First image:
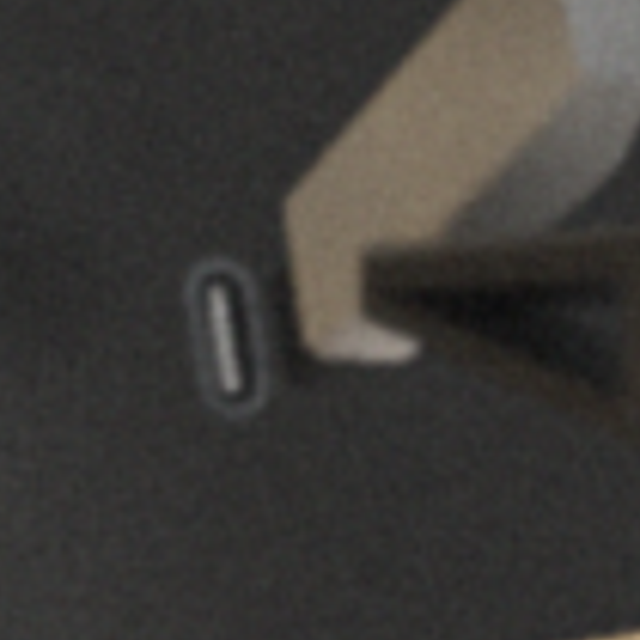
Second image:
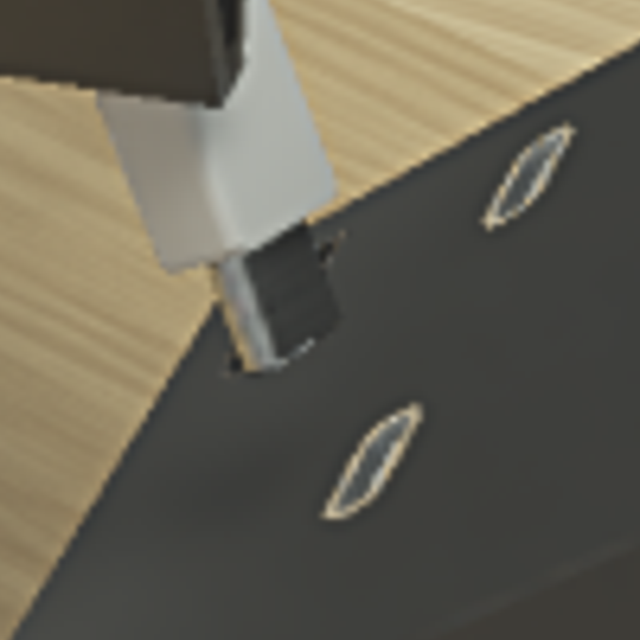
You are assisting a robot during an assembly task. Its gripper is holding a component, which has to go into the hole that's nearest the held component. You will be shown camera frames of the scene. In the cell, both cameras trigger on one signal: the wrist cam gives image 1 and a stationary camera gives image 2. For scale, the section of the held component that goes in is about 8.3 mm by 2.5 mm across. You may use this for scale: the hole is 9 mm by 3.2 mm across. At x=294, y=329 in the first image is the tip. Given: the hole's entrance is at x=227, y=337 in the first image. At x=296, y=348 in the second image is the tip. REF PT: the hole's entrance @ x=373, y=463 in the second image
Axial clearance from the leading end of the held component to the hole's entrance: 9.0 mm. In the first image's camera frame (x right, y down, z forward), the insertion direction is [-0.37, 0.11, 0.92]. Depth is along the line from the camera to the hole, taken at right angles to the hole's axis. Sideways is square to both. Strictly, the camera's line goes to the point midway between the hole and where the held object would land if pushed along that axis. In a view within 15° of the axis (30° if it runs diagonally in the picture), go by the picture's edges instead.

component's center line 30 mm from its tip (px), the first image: x=541, y=79
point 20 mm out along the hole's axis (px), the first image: x=320, y=285
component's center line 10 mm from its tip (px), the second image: x=233, y=186
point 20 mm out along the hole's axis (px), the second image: x=163, y=205
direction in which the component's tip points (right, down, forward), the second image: [0.38, 0.88, 0.28]
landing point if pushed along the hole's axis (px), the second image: x=389, y=463
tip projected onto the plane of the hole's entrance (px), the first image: x=254, y=350
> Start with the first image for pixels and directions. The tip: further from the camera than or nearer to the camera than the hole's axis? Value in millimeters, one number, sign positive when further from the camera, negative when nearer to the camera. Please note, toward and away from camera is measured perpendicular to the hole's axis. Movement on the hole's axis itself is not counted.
1.2
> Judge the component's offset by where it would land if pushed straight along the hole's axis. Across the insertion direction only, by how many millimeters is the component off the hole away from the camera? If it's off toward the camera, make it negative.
+1.2 mm
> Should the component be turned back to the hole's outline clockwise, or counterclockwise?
counterclockwise
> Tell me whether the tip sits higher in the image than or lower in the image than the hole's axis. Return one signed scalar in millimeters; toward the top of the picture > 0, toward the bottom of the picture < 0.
-1.6
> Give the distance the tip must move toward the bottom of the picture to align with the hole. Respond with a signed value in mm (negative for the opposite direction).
-1.6
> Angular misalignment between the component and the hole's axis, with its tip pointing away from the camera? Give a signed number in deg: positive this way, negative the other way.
-15.5
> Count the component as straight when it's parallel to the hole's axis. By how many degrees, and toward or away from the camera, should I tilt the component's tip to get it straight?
15.5 degrees, away from the camera.
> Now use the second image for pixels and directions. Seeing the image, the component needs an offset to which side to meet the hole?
The left
